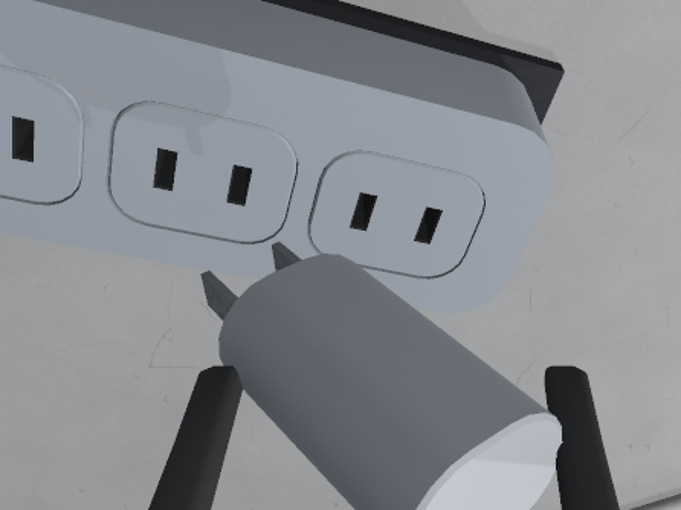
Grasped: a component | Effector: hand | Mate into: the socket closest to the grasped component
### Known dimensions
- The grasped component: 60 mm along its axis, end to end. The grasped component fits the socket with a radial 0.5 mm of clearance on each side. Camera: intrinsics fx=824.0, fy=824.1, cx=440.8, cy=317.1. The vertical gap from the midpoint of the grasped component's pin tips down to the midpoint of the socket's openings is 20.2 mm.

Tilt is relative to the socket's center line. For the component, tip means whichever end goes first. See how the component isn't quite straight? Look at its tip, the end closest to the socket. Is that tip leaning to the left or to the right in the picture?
Left
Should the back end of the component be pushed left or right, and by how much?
Left, 32°
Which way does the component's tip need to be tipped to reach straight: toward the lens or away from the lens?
Toward the lens, by 14°.
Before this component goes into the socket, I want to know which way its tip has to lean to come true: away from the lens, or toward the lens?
Toward the lens
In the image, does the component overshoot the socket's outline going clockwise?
No.
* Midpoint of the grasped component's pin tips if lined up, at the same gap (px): (188, 246)
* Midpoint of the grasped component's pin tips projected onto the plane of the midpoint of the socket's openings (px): (251, 203)
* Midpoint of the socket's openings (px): (202, 178)
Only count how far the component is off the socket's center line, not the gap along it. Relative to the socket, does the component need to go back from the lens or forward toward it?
Forward toward the lens, 3.3 mm.
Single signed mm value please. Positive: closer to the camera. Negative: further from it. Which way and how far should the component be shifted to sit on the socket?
3.3
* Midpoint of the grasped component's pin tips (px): (242, 272)
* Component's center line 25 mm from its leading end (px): (328, 349)
